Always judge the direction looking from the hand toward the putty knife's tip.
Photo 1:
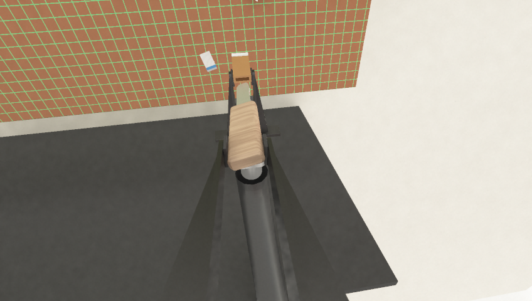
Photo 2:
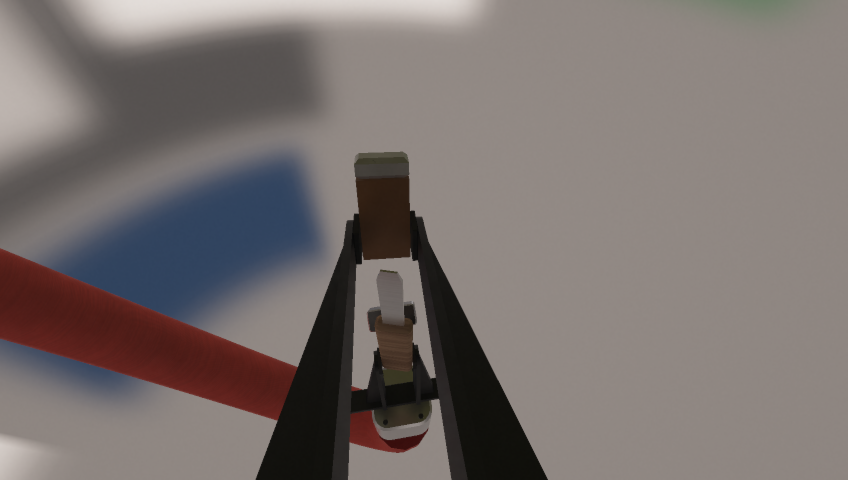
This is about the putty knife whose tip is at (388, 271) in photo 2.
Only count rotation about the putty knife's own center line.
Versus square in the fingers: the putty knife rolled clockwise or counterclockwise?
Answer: counterclockwise
